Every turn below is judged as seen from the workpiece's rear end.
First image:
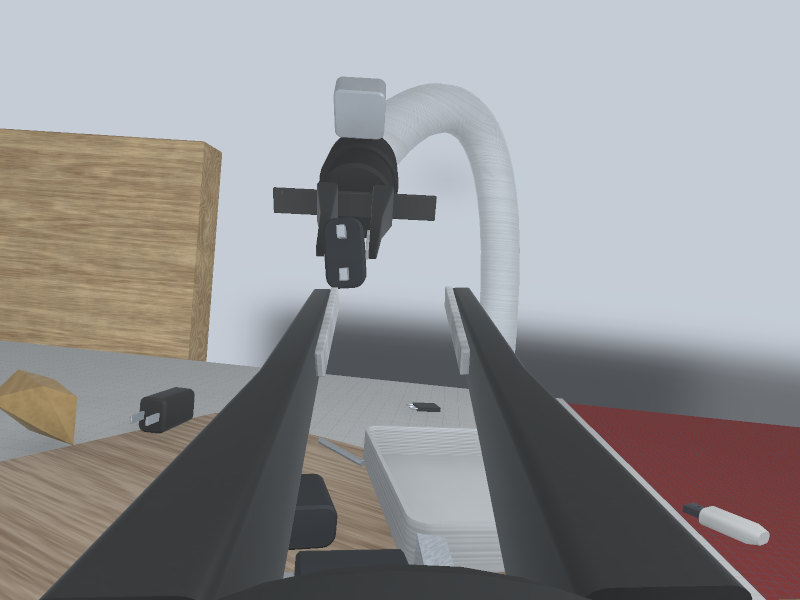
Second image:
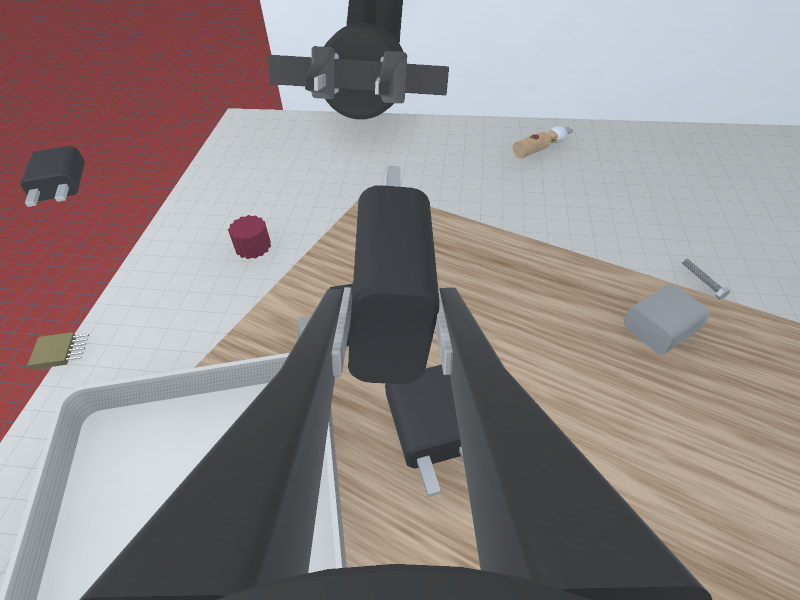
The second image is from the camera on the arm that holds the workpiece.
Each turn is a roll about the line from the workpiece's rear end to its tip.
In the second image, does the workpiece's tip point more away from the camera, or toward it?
away
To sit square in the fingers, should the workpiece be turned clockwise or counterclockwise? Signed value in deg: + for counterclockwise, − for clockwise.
6
